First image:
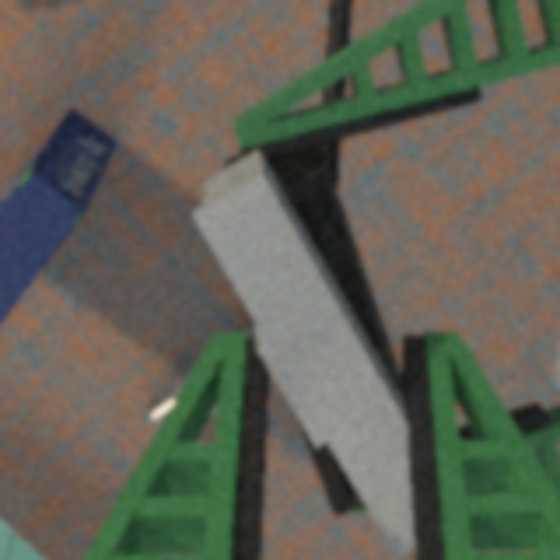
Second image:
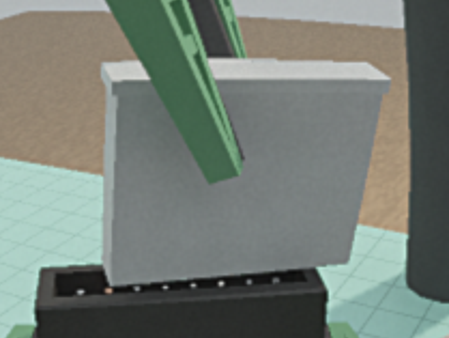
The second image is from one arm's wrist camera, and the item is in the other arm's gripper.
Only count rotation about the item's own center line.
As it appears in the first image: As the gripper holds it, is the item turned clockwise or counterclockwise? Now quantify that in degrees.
29 deg counterclockwise
